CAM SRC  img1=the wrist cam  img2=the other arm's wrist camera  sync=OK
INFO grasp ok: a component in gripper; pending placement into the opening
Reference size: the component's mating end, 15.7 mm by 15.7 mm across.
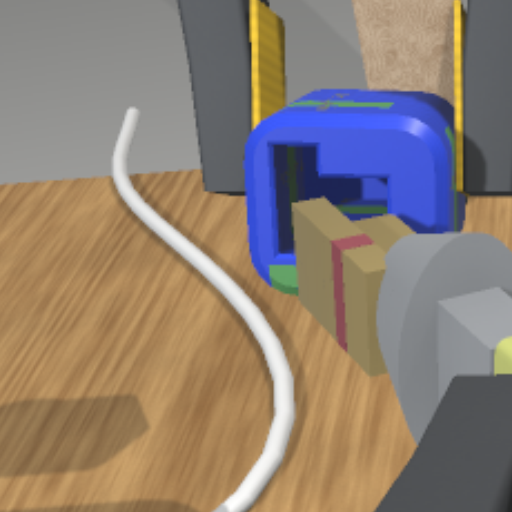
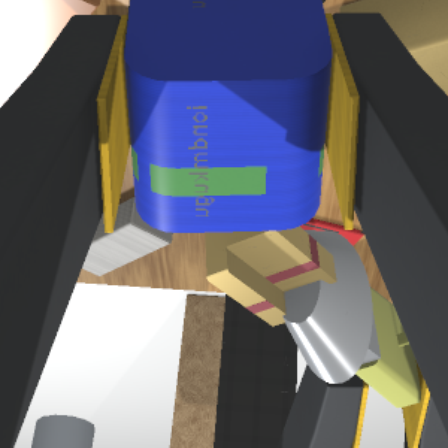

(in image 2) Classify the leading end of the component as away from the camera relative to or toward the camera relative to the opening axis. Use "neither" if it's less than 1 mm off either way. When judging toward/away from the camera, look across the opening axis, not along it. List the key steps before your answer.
Image 2: tip at (237, 228), opening at (214, 181)
Image 1: tip at (343, 240), opening at (331, 202)
Let g be the gap along the axis, d the offset away from image 2's camera, and s the offset to the right in image 2
s ≈ 4.4 mm
In image 2 it looks 9.0 mm out along the axis: 0.71 g - 0.7 d + 0.01 s = 9.0
In image 1 it looks 3.0 mm out along the axis: 0.27 g + 0.69 d - 0.67 s = 3.0
Solving: g = 15.2 mm, d = 2.7 mm
=> Away

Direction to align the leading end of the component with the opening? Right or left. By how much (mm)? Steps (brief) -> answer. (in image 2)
Tip at (237, 228), opening at (214, 181)
Gap along the axis ≈ 15.3 mm
Pushed straight in, it lands at (238, 170)
Its miss has a component of 24.2 px right
Scale that way ≈ 5.49 px/mm
Offset = 24.2 / 5.49 = 4.4 mm
=> Left, 4.4 mm

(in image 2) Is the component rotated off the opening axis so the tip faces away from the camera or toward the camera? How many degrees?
Toward, 14 degrees

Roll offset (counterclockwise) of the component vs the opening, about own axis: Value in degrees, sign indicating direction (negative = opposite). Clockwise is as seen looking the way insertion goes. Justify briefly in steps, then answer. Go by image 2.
Across its tip, its midline runs from (205, 241) to (271, 216)
Matched to the opening, that would run from (205, 242) to (271, 214)
So it's rolled about 2° counterclockwise
=> 2

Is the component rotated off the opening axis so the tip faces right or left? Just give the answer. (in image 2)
Left

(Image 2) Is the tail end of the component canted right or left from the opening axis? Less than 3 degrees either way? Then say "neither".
Right
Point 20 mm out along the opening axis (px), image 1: (306, 229)
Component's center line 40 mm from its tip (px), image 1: (471, 359)
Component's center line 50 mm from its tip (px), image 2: (352, 320)
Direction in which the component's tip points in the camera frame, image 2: [-0.52, -0.58, -0.63]
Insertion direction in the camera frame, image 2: [0.01, -0.84, -0.54]
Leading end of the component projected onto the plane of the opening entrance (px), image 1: (360, 219)

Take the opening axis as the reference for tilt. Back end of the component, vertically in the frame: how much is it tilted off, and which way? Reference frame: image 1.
12°, down

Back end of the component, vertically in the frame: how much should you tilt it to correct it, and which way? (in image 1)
12°, up
